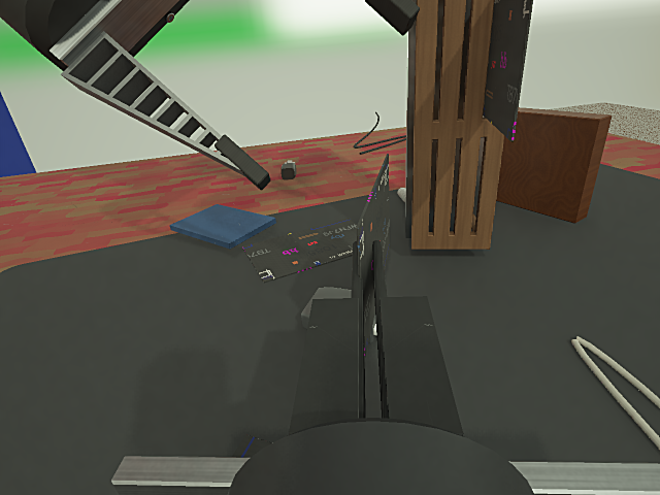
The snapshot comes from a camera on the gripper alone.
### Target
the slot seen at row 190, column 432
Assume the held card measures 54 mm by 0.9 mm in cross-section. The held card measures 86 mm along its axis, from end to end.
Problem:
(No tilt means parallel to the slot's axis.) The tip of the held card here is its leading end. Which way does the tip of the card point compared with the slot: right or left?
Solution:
Right
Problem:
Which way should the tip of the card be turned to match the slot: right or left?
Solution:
Left
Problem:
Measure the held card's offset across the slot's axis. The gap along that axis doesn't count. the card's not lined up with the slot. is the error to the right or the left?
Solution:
to the left
